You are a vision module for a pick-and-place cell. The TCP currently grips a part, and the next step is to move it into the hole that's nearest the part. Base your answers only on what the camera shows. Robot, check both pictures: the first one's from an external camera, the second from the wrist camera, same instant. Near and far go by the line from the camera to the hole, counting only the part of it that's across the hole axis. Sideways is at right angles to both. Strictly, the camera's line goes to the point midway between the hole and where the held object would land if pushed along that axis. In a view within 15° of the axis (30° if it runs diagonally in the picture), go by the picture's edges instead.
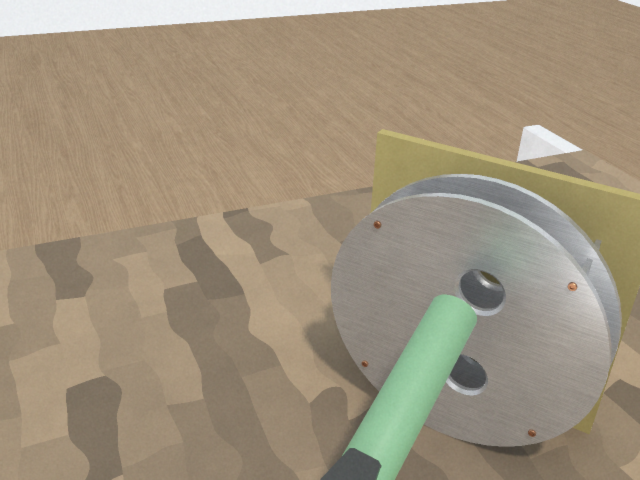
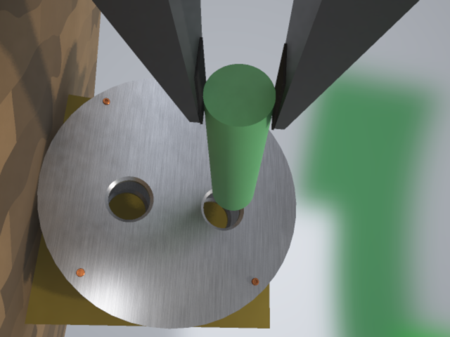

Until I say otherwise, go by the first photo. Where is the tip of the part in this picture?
[454, 311]
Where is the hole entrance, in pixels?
[479, 292]
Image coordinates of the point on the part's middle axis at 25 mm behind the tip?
[435, 345]
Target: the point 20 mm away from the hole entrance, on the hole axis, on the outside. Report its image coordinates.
[467, 310]
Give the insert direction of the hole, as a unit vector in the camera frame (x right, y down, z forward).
[0.51, -0.44, 0.74]
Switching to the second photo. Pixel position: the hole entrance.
[222, 208]
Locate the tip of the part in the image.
[233, 190]
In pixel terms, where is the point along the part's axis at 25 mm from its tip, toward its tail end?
[234, 177]
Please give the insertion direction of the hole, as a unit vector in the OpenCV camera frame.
[-0.29, 0.33, 0.90]
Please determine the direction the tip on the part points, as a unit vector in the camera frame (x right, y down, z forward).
[0.00, 0.36, 0.93]
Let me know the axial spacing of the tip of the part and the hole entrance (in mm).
24 mm
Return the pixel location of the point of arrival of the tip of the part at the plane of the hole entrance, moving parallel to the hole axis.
[222, 200]
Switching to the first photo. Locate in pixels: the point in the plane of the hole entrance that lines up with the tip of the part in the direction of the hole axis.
[469, 290]
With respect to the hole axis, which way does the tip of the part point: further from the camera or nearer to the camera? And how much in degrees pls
Nearer, 16°
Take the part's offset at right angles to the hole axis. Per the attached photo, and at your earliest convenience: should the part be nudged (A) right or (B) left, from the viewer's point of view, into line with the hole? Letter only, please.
A
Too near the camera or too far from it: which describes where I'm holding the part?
Too far from it.
